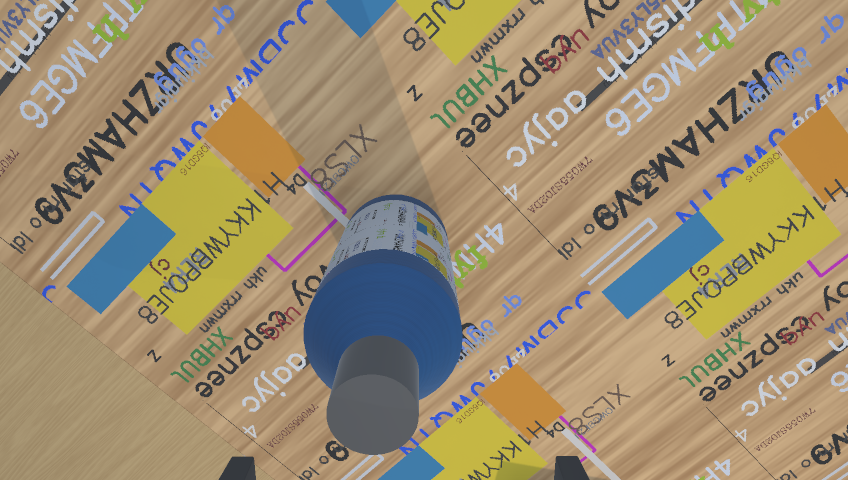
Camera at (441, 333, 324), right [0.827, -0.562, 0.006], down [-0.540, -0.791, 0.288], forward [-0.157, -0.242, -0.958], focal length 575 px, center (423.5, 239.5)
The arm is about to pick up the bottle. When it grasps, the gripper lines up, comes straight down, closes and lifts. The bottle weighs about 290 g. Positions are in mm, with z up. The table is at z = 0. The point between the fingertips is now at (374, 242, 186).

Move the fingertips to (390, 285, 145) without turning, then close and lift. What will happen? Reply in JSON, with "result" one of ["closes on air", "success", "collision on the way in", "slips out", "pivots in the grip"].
{"result": "closes on air"}

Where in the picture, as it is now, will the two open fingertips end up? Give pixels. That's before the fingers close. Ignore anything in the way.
(246, 282) and (503, 282)

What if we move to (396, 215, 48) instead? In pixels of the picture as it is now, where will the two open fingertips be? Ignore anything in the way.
(395, 312) and (558, 312)

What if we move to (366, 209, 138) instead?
(329, 461) and (552, 461)
